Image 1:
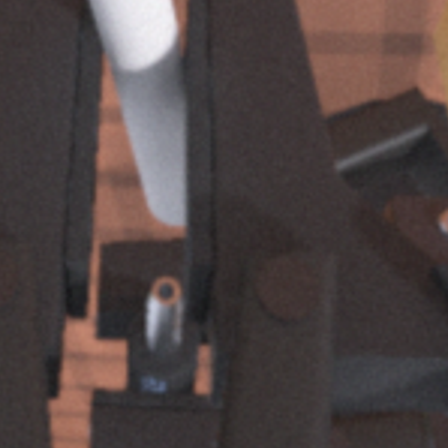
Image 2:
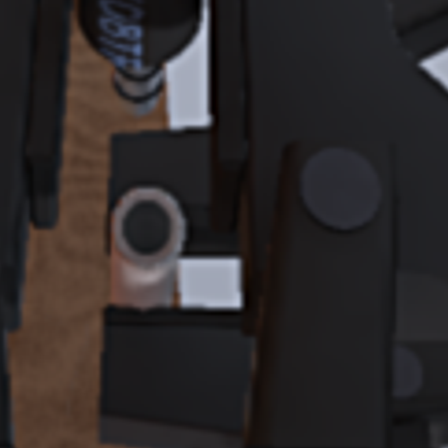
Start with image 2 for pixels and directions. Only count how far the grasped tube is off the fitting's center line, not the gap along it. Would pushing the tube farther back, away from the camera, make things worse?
No
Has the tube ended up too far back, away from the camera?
No
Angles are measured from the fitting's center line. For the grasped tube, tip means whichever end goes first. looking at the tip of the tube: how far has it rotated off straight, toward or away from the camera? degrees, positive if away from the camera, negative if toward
-10°
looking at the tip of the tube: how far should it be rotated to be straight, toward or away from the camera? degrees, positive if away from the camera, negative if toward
+10°
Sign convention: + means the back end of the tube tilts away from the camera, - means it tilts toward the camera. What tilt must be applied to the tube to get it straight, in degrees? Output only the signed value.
-10
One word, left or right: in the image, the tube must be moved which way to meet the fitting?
left
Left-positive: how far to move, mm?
1 mm
